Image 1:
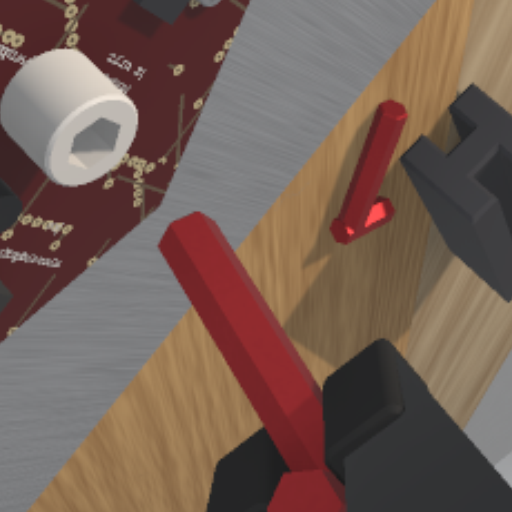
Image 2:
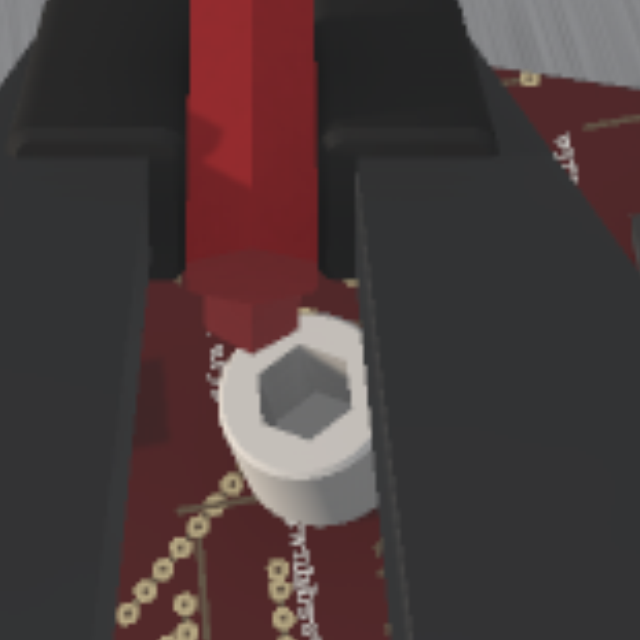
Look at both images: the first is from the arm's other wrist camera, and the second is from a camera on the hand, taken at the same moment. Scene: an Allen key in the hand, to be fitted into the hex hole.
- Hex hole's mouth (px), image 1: (94, 143)
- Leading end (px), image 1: (184, 230)
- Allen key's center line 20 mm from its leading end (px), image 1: (276, 380)
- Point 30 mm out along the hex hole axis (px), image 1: (268, 321)
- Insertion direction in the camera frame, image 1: [-0.67, -0.67, 0.33]
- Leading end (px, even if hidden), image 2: (252, 306)
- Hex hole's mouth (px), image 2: (304, 391)
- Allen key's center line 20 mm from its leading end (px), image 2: (252, 172)
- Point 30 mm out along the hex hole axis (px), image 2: (222, 175)
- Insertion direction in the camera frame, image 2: [0.18, 0.61, 0.77]
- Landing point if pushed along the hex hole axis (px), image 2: (295, 415)
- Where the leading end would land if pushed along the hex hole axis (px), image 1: (89, 134)

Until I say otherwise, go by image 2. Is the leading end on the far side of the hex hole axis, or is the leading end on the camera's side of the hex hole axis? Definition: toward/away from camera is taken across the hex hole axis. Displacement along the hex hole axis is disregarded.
Camera's side

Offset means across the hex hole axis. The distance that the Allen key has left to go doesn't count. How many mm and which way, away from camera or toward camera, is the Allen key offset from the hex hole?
1.4 mm toward the camera.

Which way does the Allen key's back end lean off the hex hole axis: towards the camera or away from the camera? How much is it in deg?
9 deg towards

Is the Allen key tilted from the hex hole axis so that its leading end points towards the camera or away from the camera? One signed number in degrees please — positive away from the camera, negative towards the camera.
9

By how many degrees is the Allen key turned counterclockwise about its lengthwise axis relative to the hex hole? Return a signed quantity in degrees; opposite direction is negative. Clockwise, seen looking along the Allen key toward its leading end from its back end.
-6

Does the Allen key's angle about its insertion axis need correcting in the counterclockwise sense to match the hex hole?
Yes.

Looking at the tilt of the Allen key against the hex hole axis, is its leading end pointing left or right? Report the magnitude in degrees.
8 deg left
